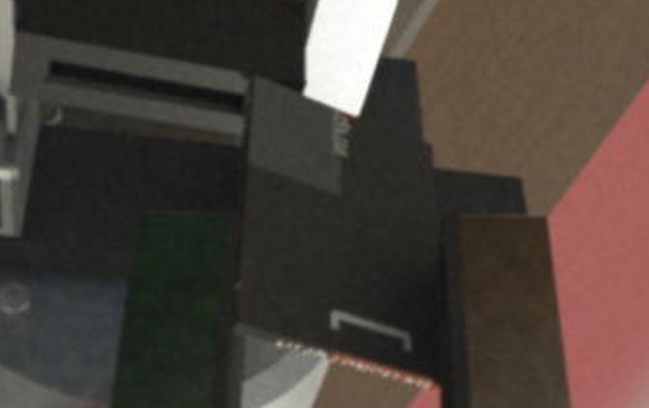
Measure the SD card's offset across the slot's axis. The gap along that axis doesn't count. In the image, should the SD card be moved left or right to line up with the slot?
Left

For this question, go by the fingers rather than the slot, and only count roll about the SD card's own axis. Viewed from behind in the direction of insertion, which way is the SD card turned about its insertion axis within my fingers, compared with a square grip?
Clockwise

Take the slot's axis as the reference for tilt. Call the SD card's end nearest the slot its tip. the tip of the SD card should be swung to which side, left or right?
left

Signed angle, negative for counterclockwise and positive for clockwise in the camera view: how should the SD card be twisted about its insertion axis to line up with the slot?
-13.3°

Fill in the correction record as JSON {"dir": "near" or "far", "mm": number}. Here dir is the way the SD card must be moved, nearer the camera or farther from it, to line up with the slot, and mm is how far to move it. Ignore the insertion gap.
{"dir": "near", "mm": 2}

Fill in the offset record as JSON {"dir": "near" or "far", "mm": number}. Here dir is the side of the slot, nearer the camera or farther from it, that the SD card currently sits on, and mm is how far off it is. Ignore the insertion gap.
{"dir": "far", "mm": 2}

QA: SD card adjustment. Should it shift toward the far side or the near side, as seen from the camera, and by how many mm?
Near side, 2 mm
